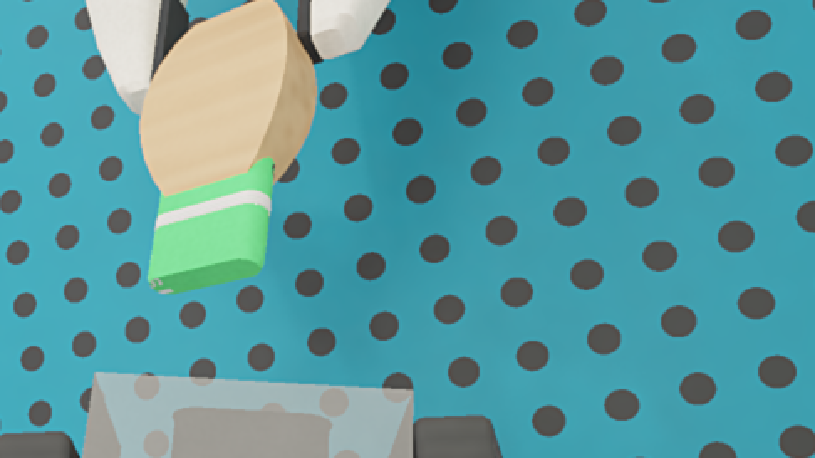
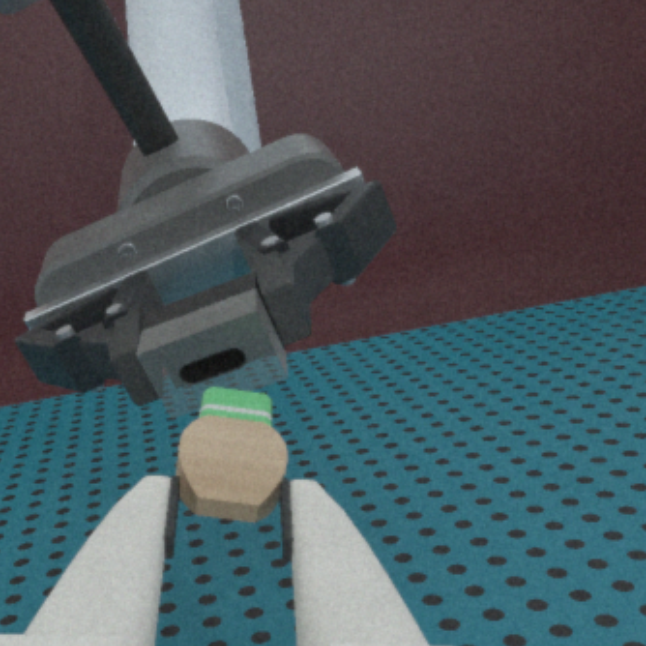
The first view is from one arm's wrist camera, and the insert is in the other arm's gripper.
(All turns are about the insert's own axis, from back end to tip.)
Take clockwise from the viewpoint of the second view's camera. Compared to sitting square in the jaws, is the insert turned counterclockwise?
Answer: no
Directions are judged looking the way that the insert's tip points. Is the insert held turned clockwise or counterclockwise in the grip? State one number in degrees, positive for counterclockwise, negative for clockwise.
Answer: -6
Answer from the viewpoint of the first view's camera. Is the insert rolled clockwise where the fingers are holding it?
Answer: no
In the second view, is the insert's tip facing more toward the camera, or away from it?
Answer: away
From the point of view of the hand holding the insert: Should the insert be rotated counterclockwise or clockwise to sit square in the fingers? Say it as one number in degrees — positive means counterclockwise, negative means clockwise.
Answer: +6
